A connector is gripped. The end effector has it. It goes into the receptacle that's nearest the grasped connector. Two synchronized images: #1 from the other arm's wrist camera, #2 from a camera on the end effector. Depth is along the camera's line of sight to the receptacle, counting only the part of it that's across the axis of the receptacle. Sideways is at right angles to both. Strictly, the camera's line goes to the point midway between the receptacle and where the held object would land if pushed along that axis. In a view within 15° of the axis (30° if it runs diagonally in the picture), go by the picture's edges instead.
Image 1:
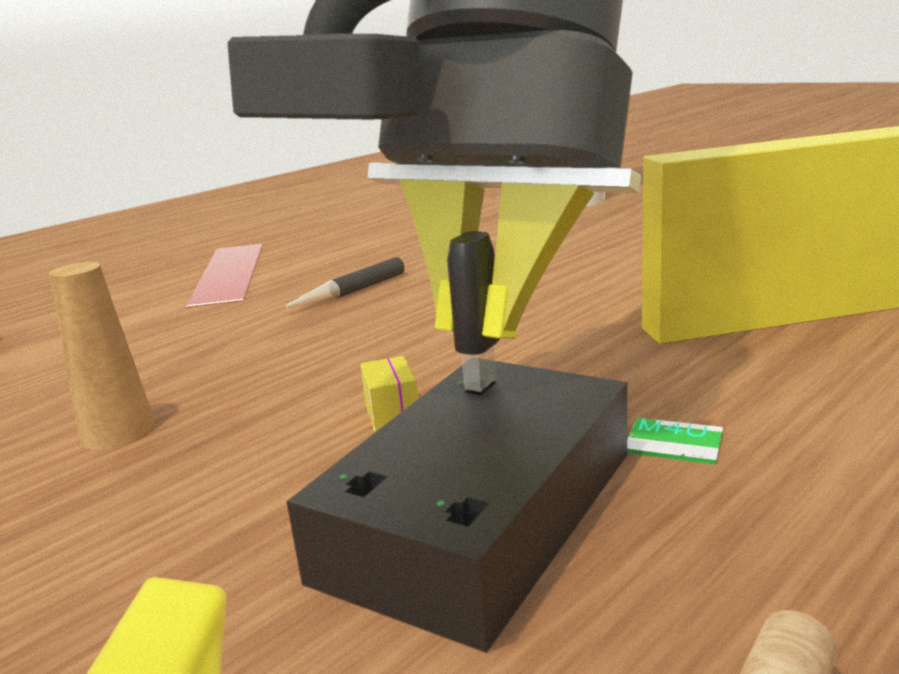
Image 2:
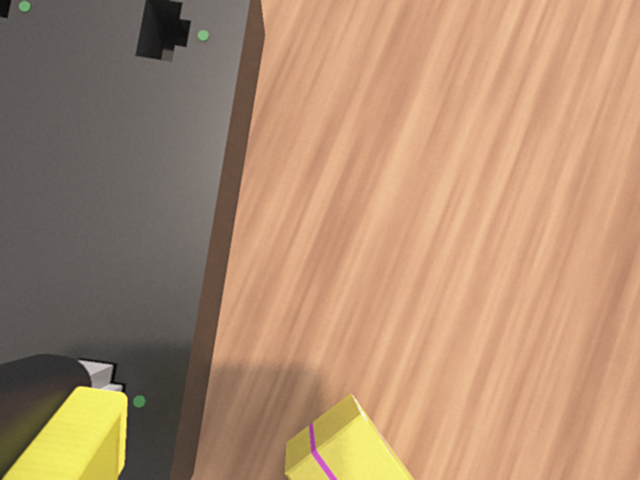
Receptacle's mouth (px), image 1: (480, 387)
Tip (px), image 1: (480, 383)
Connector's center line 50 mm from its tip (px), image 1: (470, 248)
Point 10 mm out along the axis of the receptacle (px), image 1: (478, 361)
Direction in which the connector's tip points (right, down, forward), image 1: [0.08, 0.92, 0.37]
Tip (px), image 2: (88, 395)
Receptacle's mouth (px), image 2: (91, 394)
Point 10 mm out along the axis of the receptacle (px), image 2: (66, 407)
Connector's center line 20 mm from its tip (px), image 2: (29, 427)
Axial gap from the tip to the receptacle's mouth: 1.3 mm
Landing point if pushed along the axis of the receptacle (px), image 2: (91, 394)
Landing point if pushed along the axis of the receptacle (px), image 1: (480, 387)
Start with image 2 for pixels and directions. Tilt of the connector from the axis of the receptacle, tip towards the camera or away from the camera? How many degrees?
0°
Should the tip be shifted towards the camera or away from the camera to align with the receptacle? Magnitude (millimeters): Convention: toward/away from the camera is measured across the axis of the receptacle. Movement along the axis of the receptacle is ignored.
0.0 mm
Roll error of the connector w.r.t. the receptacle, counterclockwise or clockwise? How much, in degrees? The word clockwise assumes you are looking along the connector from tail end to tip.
0°
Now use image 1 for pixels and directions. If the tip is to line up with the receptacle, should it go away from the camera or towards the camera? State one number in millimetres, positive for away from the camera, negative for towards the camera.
0.1
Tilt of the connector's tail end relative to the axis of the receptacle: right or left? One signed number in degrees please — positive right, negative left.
0
